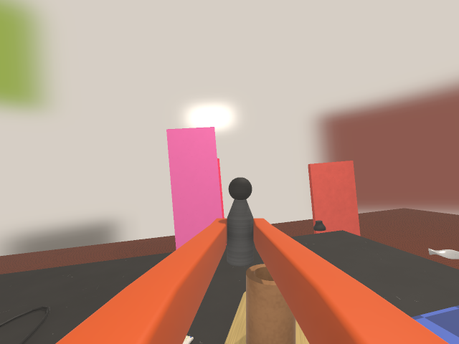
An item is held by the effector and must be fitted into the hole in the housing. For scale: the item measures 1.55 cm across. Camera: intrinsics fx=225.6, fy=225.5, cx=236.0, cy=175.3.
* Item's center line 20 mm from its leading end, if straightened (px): [240, 227]
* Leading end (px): [240, 261]
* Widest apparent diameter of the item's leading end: 25 px
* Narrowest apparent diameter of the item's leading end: 9 px
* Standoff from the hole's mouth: 4.6 mm
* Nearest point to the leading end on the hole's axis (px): [270, 265]
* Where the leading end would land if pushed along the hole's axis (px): [240, 269]
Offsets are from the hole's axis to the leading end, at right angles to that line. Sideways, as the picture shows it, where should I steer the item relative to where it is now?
Further right
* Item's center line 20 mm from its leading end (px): [240, 227]
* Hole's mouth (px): [270, 273]
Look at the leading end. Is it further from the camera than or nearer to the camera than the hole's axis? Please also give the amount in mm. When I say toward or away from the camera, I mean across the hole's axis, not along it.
3.8 mm further
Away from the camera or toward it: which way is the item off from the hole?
away
